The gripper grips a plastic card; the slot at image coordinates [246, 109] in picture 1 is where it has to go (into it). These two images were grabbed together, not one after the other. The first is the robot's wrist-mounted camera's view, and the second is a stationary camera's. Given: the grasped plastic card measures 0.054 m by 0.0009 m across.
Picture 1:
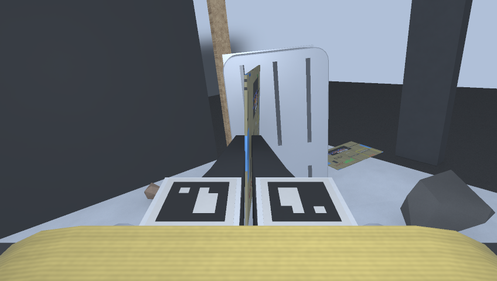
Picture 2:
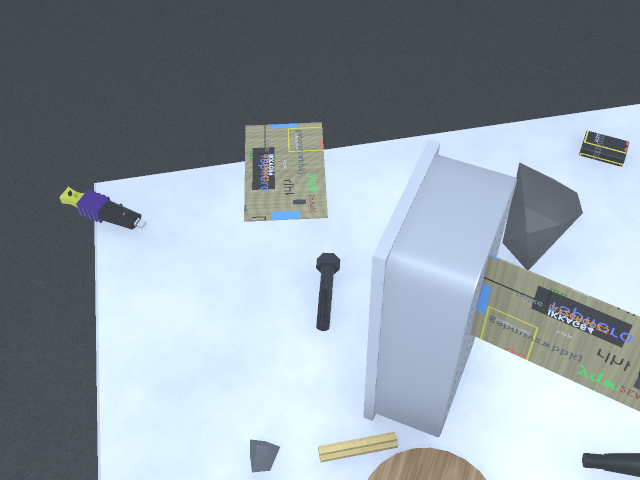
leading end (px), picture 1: (258, 108)
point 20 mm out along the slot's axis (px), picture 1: (247, 117)
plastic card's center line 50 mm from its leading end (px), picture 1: (253, 129)
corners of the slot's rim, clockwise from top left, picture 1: (239, 65), (243, 64), (252, 148), (248, 149)
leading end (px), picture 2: (479, 296)
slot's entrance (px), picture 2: (472, 311)
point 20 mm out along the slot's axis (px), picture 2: (518, 327)
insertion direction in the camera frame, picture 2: [-0.92, -0.31, 0.26]
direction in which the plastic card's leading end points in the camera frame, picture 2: [-0.85, -0.38, 0.35]
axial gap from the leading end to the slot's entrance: 0.7 mm
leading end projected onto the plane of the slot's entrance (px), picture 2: (478, 296)
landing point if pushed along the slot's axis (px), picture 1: (258, 107)
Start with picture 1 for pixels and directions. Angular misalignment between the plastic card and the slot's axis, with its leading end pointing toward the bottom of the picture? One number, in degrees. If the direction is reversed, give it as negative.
1
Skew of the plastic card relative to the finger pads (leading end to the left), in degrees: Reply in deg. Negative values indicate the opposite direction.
-5
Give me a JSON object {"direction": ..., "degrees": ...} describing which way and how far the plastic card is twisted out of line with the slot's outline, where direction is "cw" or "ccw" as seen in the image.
{"direction": "cw", "degrees": 6}
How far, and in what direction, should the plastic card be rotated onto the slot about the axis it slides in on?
6 degrees counterclockwise
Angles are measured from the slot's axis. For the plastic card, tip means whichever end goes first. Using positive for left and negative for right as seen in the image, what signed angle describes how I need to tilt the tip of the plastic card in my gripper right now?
8°
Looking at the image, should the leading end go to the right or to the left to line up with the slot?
left
